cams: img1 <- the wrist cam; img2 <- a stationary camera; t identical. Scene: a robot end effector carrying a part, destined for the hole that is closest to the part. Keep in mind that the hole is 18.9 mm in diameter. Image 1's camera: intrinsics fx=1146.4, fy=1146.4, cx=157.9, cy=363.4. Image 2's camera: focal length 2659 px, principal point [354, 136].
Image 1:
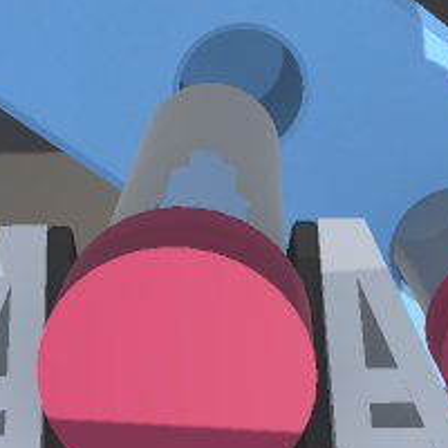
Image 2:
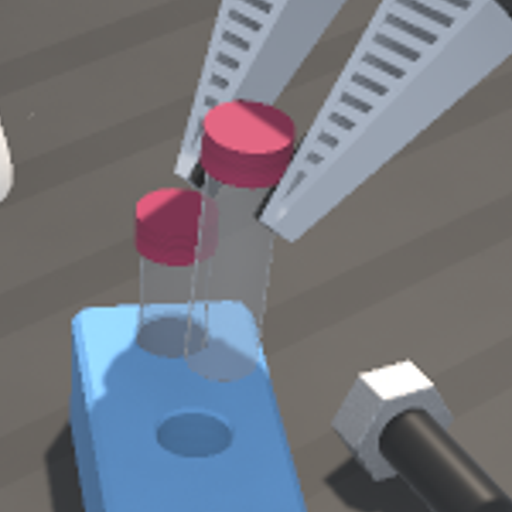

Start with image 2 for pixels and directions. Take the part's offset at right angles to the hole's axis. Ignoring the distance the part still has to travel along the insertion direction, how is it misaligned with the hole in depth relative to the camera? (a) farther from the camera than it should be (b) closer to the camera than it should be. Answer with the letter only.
b
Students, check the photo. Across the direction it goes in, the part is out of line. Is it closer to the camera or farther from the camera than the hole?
Closer
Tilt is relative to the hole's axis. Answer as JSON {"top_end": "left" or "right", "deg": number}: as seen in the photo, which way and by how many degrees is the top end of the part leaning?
{"top_end": "right", "deg": 3}
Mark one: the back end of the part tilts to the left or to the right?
right
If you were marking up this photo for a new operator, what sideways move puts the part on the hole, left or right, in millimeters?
Left, 5.5 mm
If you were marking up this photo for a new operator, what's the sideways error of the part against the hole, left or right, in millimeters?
Right, 5.5 mm
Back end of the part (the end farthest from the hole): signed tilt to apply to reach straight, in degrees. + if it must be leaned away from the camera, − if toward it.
3°
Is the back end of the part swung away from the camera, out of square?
No
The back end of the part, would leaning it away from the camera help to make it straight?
Yes
